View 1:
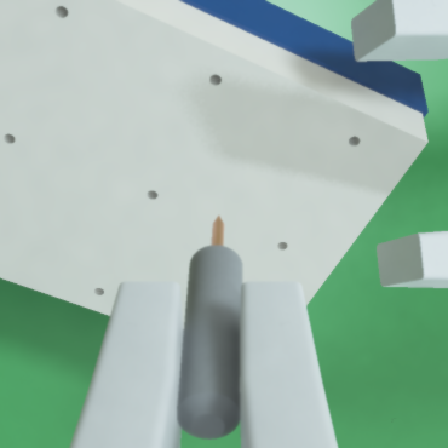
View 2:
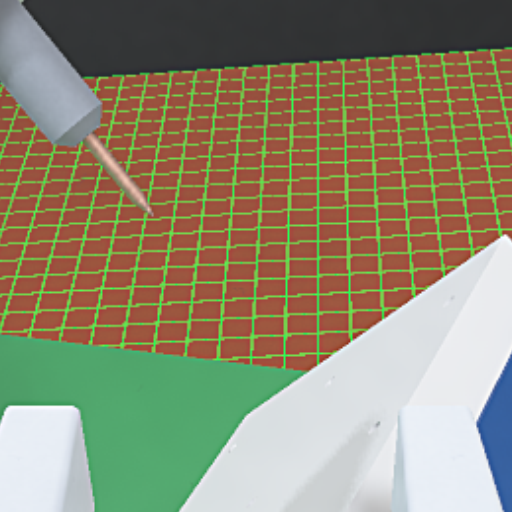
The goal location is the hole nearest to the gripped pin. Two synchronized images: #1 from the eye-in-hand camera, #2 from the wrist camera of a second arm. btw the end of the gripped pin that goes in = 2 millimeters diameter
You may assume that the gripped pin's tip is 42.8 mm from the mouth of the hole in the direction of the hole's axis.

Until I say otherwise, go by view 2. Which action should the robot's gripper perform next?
Tilt the gripped pin's back end 6° down in the image, pivoting on its tip. Move the gripped pin 1.6 mm away from the camera. Then slide it straight in.
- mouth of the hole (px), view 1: (215, 80)
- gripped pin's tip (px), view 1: (218, 215)
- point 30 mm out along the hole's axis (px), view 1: (211, 170)
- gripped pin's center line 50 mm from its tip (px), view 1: (208, 419)
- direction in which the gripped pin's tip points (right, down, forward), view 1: [-0.01, -0.62, 0.79]
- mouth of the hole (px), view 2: (374, 428)
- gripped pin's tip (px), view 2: (153, 215)
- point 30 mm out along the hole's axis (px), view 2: (223, 280)
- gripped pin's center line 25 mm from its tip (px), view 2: (26, 61)
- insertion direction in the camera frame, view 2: [0.70, 0.67, 0.24]
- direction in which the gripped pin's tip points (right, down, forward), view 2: [0.62, 0.74, 0.27]
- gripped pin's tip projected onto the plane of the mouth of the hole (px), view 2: (373, 432)
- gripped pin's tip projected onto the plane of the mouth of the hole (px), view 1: (223, 79)
